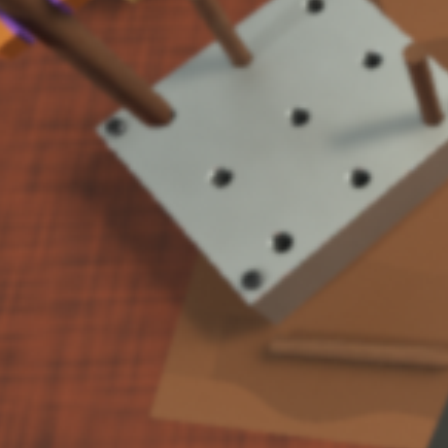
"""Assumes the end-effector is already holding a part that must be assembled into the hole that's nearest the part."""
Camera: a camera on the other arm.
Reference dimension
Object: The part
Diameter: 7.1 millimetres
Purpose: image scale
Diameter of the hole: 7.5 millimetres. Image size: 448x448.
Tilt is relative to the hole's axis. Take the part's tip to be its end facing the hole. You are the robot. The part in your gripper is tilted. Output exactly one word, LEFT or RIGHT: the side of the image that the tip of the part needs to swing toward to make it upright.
LEFT

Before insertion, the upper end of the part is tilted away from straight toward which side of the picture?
Left

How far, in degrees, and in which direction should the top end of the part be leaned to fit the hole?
3° to the right

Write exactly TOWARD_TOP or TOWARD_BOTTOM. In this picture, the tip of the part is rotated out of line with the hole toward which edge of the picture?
TOWARD_TOP

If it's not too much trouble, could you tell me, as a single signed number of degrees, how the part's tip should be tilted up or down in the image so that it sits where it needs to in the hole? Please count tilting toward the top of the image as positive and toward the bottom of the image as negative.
-3°
